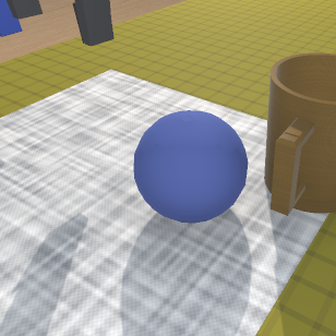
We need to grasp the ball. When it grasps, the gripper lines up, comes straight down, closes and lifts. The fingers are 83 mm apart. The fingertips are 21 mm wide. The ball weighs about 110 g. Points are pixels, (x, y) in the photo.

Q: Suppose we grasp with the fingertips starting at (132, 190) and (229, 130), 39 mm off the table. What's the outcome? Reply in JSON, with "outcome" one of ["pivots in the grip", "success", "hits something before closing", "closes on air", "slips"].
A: {"outcome": "success"}
